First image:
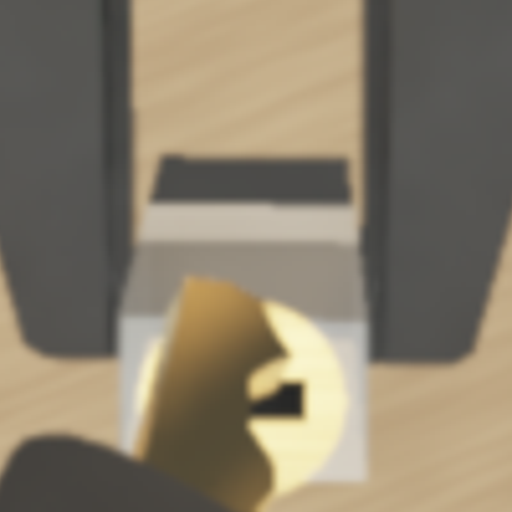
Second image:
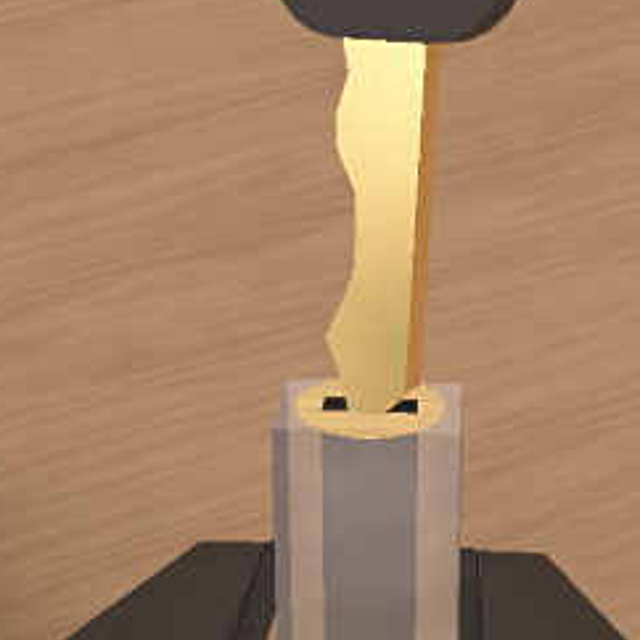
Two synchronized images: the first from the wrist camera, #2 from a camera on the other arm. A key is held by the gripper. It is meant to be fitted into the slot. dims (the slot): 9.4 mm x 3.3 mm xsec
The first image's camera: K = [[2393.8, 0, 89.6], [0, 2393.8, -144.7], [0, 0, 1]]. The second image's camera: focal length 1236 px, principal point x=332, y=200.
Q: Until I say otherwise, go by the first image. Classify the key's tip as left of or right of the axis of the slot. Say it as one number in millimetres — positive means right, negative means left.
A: -0.9
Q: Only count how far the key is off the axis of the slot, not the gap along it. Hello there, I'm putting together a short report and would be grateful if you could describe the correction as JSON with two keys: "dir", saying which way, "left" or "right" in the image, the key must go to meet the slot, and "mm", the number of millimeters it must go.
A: {"dir": "right", "mm": 0.9}
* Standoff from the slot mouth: 3.1 mm
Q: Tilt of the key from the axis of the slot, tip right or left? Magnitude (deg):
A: Right, 2.3°
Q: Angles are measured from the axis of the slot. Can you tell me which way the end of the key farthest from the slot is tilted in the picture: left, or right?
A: Left
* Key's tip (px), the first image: x=236, y=307
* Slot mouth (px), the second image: x=370, y=405
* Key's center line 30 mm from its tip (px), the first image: x=201, y=495
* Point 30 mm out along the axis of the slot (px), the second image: x=369, y=105
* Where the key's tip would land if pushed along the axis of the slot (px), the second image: x=369, y=440
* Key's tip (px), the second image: x=369, y=409
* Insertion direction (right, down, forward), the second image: [0.01, 0.97, 0.26]
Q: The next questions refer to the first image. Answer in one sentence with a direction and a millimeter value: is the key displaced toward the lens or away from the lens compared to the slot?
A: It is displaced 7.7 mm toward the lens.
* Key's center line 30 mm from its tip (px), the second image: x=386, y=83
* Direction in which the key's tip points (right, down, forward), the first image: [0.13, -0.19, 0.97]
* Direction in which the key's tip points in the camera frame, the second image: [-0.05, 0.98, 0.17]
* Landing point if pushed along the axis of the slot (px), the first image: x=237, y=295
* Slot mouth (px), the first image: x=242, y=399
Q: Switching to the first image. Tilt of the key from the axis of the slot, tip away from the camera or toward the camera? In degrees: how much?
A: Toward, 5.6°
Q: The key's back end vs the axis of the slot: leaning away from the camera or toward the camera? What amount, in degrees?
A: Away, 5.6°
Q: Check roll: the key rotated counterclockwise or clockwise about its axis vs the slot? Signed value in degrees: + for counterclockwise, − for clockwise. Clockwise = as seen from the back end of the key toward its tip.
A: -28.8
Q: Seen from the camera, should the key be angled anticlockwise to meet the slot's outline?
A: Yes
